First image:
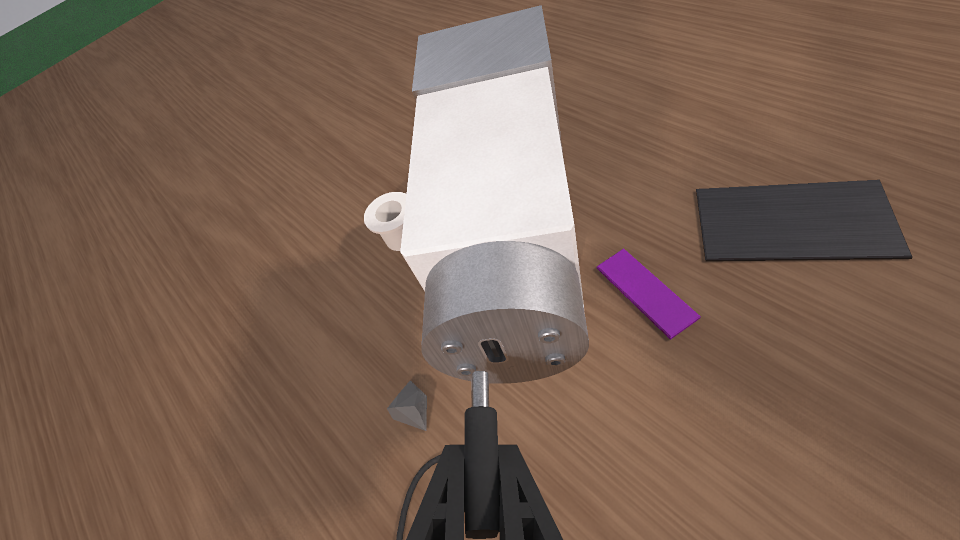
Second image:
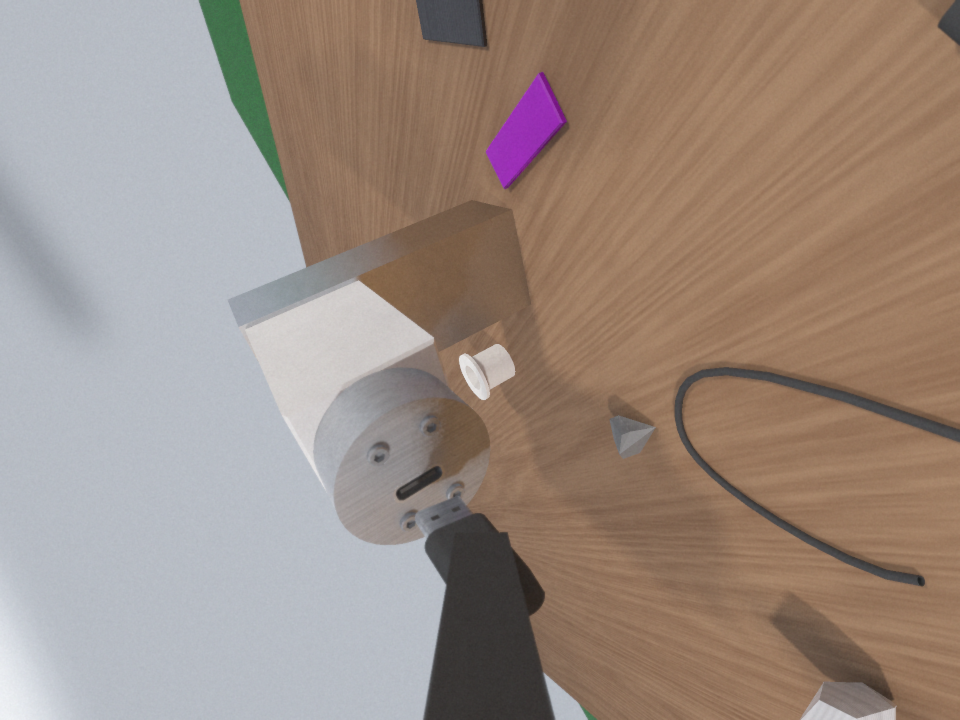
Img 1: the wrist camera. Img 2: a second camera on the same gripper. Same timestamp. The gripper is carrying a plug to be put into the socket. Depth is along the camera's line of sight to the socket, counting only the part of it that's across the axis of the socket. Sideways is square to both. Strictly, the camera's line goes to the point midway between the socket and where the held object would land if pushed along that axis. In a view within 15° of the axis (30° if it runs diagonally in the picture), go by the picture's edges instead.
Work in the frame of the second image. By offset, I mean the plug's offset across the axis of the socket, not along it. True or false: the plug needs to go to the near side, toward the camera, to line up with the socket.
True
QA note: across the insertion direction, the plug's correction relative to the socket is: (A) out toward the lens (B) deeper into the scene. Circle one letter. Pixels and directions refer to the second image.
A
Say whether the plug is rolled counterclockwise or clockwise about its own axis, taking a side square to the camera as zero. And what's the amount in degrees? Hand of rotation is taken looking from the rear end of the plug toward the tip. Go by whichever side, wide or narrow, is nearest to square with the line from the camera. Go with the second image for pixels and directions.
clockwise, 24°
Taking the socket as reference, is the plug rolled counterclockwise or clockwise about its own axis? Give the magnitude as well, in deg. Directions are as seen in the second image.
clockwise, 15°
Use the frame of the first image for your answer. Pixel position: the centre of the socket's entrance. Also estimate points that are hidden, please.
(493, 351)
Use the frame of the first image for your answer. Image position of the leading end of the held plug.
(479, 380)
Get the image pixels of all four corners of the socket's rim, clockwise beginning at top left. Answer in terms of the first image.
(479, 341), (497, 339), (507, 361), (490, 363)
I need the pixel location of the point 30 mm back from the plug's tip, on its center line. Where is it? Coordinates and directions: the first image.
(481, 508)
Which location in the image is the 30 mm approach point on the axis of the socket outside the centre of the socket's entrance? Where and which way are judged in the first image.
(497, 471)
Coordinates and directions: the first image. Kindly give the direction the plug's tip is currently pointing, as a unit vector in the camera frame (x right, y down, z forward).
[-0.01, -0.81, 0.58]
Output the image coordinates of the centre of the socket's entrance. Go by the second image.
(419, 483)
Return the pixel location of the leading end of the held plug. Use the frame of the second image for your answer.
(438, 509)
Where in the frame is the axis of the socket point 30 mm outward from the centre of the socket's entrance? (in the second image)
(476, 560)
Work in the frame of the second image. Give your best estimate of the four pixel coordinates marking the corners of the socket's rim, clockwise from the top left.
(393, 490), (439, 463), (443, 475), (399, 503)
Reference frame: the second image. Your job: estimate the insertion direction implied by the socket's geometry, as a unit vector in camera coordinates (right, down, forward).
[-0.51, -0.37, 0.78]
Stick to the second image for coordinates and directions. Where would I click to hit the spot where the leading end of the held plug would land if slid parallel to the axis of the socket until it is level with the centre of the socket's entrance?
(425, 492)
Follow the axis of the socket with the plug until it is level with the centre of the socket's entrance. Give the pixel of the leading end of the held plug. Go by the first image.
(479, 354)
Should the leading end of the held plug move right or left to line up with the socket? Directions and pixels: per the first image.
right
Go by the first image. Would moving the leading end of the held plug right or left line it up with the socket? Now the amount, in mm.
right, 3.8 mm
